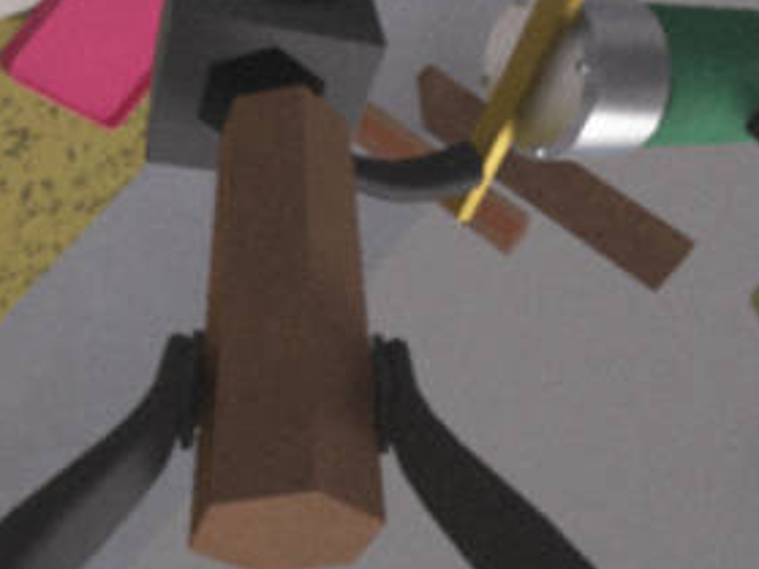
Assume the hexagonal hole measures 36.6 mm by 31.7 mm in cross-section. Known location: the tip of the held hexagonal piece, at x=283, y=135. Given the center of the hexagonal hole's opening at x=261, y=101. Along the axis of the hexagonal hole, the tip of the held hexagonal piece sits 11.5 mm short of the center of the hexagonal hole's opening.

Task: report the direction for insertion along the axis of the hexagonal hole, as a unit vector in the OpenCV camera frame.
[-0.11, -0.63, 0.77]

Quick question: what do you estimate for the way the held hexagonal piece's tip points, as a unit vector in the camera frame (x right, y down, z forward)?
[-0.04, -0.67, 0.74]

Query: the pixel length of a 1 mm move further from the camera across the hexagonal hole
3.0

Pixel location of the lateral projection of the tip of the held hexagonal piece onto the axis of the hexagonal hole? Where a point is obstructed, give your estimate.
x=263, y=127

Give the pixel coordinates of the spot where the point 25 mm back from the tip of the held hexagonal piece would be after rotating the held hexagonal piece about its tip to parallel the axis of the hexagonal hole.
x=290, y=200

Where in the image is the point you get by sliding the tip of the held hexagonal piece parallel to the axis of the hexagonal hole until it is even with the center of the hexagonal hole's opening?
x=280, y=108

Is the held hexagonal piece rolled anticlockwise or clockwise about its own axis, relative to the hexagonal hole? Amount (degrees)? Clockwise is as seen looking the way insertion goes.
2° clockwise

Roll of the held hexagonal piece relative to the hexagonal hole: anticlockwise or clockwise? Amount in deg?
2° clockwise

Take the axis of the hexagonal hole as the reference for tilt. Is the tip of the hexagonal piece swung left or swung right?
It's swung right.

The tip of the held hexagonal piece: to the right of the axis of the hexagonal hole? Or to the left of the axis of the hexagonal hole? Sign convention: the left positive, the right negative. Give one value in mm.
-5

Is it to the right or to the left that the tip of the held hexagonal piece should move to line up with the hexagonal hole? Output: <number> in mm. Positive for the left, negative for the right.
5

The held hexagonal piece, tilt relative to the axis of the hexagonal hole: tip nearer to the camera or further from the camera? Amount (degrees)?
3° nearer

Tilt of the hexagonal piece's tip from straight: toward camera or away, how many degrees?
Toward, 3°
